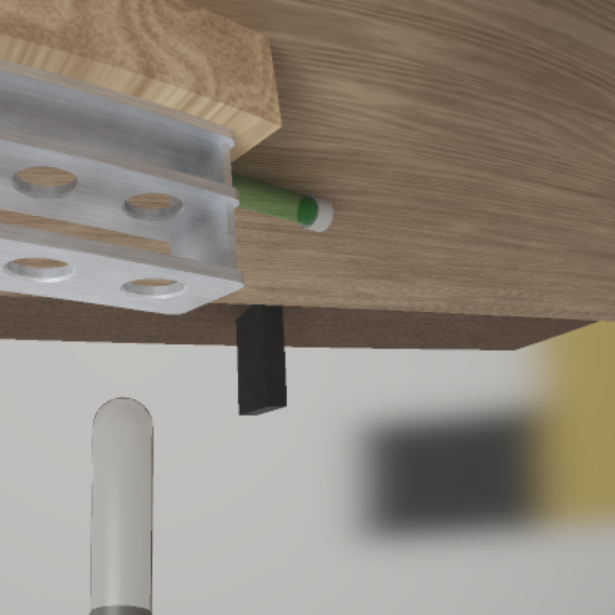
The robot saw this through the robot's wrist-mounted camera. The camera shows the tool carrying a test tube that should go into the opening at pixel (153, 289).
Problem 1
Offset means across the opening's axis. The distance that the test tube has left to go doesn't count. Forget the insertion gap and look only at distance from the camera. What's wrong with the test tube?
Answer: Too close to the camera.

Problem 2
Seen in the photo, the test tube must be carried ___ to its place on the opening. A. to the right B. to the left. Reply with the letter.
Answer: A

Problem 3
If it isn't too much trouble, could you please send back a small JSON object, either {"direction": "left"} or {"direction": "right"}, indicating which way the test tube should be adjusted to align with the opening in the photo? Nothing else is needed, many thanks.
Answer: {"direction": "right"}

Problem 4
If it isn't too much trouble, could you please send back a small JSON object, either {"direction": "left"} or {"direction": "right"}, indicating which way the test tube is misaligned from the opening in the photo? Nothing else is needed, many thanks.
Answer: {"direction": "left"}
